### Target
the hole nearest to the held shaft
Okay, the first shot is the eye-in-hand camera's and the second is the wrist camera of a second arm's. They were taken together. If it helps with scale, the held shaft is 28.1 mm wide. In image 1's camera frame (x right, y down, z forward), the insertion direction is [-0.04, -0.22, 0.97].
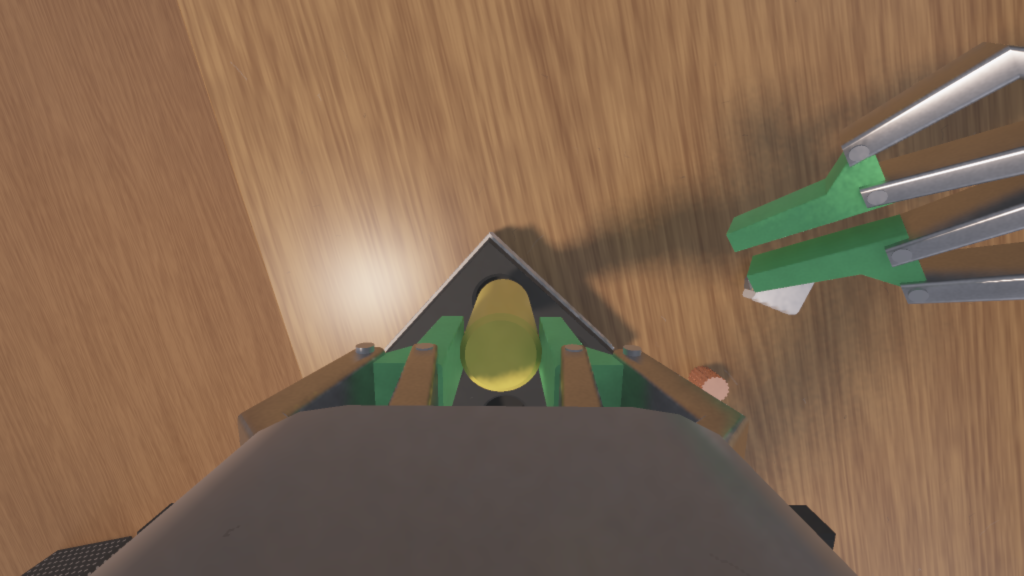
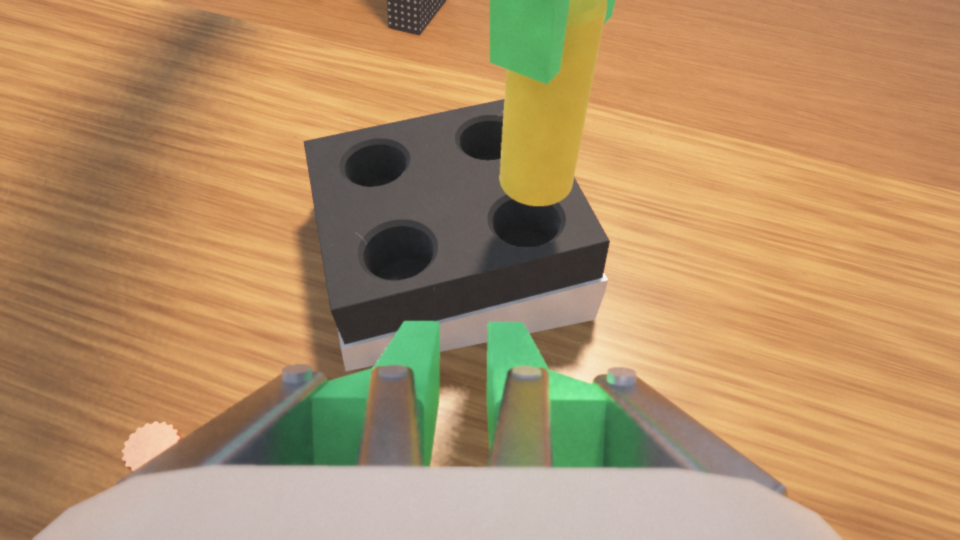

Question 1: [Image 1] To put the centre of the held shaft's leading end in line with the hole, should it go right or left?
Left
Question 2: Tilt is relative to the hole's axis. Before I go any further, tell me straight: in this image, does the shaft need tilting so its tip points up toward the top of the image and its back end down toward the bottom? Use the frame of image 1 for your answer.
Yes
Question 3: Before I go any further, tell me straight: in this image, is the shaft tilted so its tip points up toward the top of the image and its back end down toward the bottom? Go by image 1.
No
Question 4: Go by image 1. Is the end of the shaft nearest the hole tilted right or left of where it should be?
right
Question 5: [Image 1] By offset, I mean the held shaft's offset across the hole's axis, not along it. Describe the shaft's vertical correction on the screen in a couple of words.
Move it down
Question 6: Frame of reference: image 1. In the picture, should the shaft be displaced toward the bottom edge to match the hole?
Yes
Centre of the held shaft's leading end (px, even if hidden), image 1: (503, 304)
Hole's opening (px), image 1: (499, 300)
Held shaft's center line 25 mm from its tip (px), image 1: (502, 316)
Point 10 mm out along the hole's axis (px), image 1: (499, 305)
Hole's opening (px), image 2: (526, 218)
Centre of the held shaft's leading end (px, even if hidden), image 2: (535, 183)
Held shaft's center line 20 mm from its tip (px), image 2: (540, 143)
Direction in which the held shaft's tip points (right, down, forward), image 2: [-0.02, 0.61, 0.79]
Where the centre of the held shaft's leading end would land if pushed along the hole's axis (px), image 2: (533, 224)
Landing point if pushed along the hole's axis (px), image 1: (502, 293)
